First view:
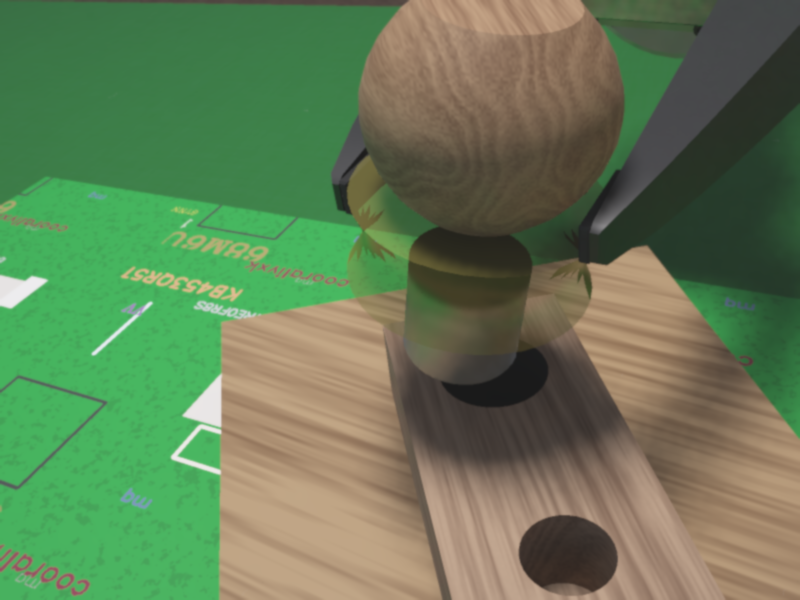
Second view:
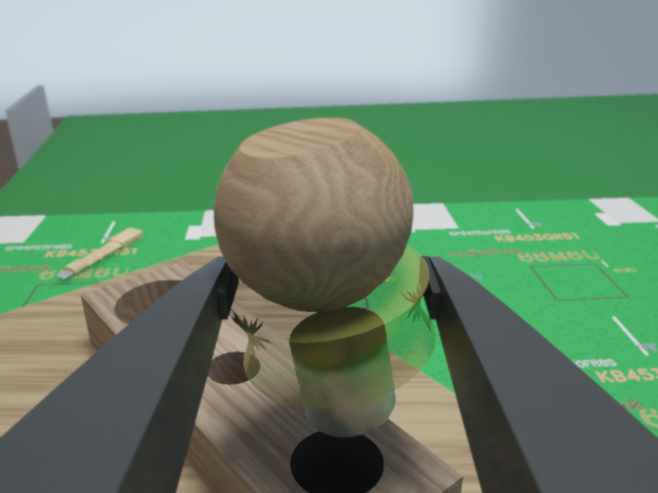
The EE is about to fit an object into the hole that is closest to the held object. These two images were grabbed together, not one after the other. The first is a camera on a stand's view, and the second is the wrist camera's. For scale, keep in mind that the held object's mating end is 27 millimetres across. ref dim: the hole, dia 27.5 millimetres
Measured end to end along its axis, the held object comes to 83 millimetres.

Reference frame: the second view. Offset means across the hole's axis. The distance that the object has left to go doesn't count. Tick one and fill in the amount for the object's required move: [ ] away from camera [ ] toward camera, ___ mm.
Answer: Toward camera, 9.1 mm
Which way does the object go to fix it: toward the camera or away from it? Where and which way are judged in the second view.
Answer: Toward the camera, 9.1 mm.
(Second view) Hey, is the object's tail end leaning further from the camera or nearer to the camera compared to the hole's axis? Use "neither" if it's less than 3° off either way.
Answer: neither
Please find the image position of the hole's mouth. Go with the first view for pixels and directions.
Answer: (493, 369)
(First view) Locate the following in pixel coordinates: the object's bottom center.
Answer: (459, 345)
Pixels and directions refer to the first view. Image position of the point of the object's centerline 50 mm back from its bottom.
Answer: (482, 163)
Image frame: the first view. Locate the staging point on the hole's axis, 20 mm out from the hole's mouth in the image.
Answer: (490, 306)
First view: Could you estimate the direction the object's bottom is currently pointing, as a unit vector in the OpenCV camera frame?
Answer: [-0.04, 0.76, 0.65]
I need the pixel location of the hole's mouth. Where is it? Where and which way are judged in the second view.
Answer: (337, 462)
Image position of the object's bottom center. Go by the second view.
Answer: (350, 405)
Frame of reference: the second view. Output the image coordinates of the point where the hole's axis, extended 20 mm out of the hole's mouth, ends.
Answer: (337, 408)
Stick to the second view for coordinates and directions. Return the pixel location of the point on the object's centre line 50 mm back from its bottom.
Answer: (322, 257)
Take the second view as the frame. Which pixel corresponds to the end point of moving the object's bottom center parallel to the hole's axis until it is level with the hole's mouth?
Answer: (350, 439)
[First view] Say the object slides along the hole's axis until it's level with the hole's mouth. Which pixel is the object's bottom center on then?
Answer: (463, 387)
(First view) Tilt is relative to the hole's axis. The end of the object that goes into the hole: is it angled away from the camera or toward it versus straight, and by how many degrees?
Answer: Away from the camera, 4°
